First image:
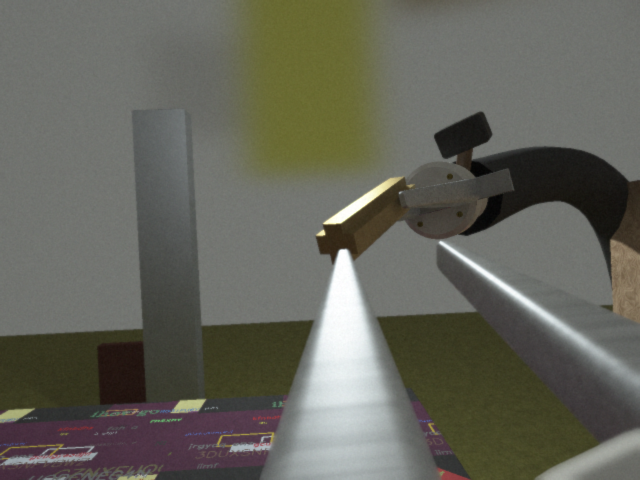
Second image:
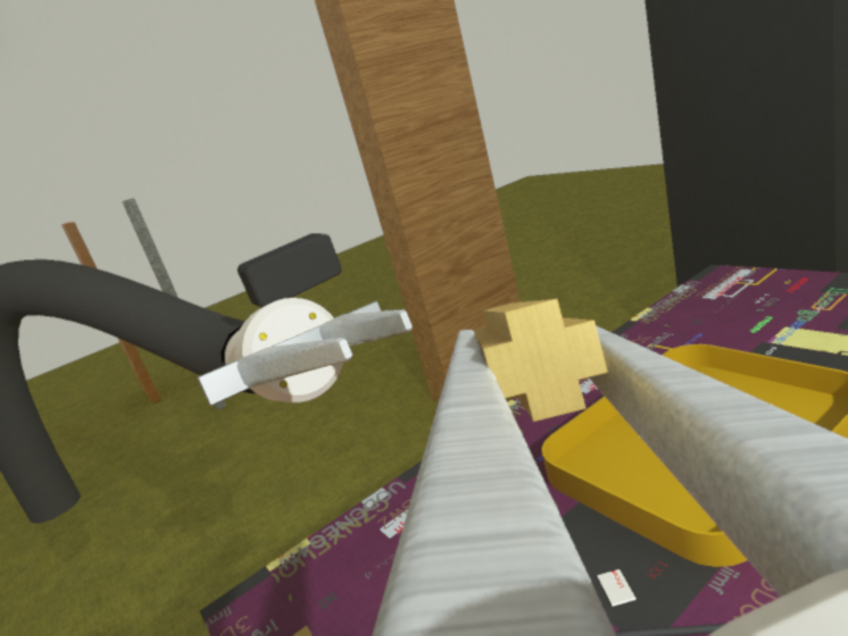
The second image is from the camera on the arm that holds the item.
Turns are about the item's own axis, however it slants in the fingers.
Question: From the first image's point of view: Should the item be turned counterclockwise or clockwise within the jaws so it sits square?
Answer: counterclockwise
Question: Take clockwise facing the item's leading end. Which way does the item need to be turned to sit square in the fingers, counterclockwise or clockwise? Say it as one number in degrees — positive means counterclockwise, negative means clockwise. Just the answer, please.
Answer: 10
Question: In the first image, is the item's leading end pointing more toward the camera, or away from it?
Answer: toward
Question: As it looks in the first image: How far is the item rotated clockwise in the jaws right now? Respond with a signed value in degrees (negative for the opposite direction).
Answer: 10
